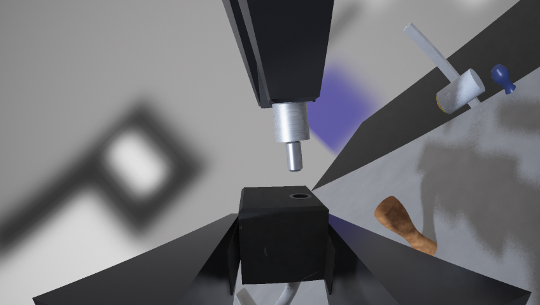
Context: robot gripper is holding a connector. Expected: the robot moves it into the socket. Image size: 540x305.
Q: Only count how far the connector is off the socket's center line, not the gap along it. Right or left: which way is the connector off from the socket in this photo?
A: It's off to the left.
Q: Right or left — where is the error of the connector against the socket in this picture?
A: Left
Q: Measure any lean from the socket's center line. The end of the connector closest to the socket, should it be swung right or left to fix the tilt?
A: It should be swung left.
